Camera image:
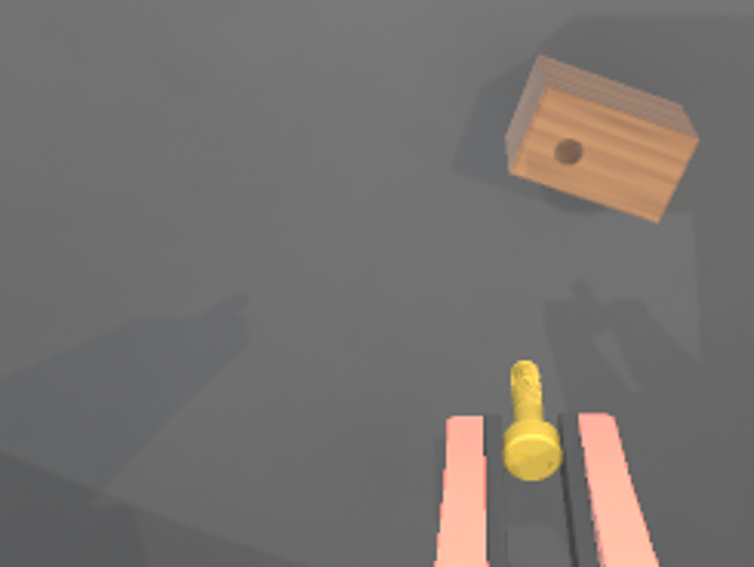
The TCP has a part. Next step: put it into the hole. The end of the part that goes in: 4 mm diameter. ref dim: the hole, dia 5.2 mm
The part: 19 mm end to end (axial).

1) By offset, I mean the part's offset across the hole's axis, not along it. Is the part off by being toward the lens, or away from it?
Away from the lens, 4 mm.
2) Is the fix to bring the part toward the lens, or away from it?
Toward the lens, 4 mm.
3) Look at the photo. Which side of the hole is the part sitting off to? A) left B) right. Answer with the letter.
A
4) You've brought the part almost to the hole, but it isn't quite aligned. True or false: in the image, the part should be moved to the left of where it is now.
False
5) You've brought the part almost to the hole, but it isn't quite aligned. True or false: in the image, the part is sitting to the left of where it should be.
True
